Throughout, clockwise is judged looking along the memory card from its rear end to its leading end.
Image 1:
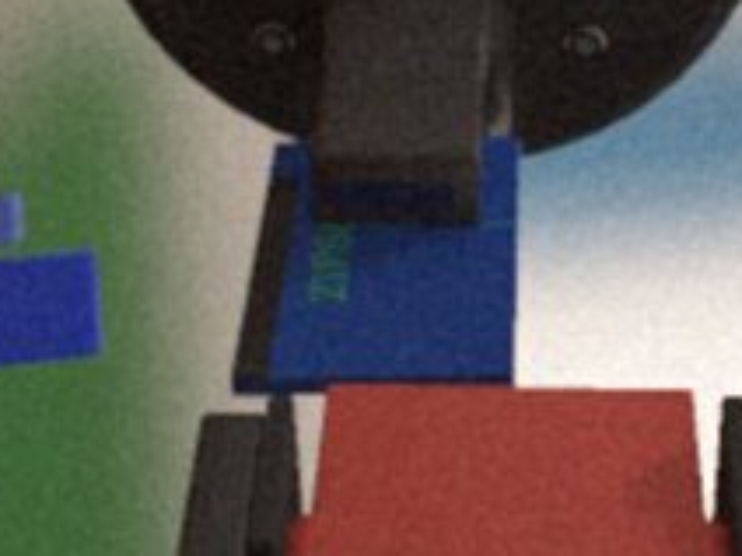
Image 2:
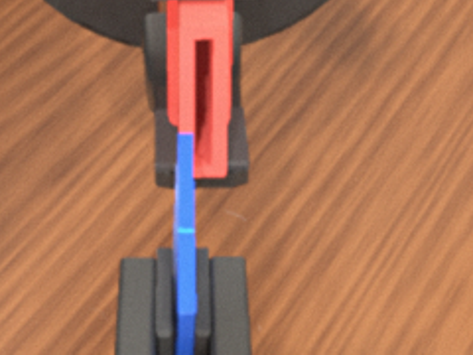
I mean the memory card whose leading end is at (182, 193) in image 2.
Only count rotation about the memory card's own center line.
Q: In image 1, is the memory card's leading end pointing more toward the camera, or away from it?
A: toward
